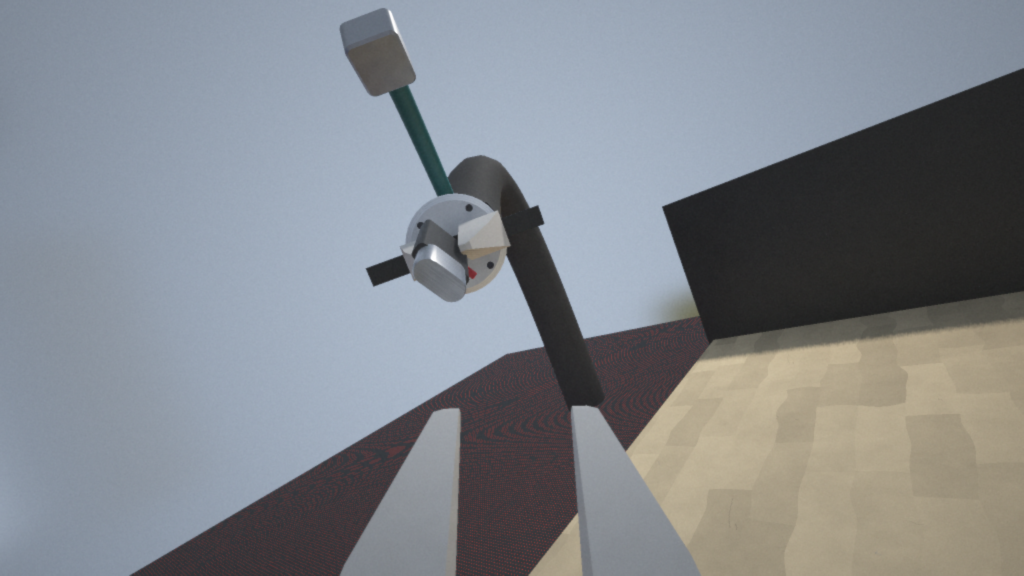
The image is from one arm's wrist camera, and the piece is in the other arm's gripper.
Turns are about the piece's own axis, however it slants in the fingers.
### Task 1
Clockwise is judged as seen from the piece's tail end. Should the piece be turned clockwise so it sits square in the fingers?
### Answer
no
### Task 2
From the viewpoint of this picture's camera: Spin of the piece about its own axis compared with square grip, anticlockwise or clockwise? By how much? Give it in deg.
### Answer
31° anticlockwise
